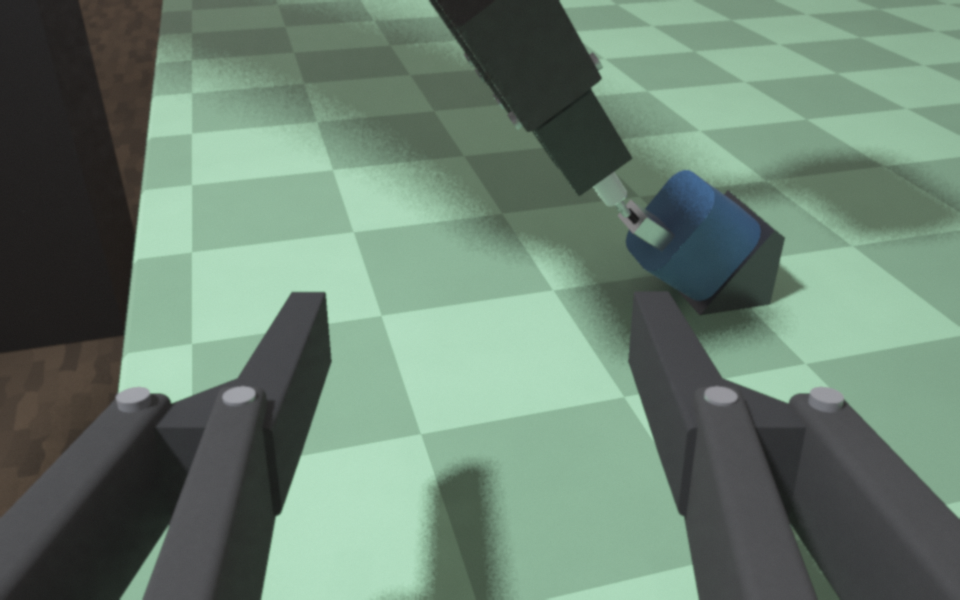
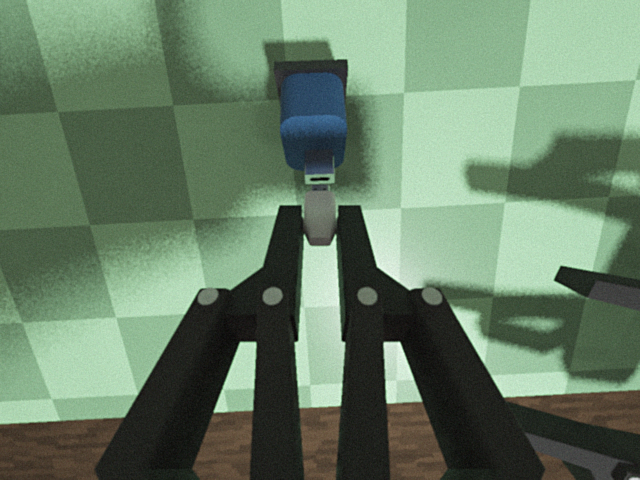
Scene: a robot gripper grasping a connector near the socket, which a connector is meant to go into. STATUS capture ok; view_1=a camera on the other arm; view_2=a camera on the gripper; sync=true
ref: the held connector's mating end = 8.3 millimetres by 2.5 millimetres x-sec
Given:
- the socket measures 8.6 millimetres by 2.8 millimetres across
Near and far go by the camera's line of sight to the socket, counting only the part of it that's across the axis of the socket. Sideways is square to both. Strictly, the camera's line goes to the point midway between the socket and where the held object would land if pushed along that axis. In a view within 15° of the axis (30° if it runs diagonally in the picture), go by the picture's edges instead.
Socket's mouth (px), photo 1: (632, 216)
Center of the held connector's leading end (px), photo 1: (623, 210)
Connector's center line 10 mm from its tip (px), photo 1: (608, 187)
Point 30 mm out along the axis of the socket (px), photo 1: (561, 169)
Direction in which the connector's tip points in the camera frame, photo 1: [0.54, 0.64, 0.55]
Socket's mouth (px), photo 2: (319, 179)
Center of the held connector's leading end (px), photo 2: (320, 186)
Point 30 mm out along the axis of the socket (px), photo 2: (322, 246)
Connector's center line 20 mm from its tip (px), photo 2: (320, 220)
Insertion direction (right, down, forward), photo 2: [-0.04, -0.92, 0.38]
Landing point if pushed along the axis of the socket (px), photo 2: (319, 179)
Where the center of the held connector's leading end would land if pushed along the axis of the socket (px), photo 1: (631, 216)

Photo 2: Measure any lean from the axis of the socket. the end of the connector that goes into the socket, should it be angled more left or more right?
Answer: left

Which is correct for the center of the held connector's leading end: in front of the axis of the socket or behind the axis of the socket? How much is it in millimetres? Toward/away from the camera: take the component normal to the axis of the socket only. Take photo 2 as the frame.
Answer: 0.0 mm

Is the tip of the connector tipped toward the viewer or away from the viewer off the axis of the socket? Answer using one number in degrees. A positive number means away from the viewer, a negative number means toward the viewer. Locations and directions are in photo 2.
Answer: 19

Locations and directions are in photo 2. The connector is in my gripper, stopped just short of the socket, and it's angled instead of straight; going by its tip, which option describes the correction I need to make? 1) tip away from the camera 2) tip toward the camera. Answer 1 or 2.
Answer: 2

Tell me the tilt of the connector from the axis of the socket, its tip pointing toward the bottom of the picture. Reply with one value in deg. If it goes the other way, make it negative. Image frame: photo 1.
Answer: 19
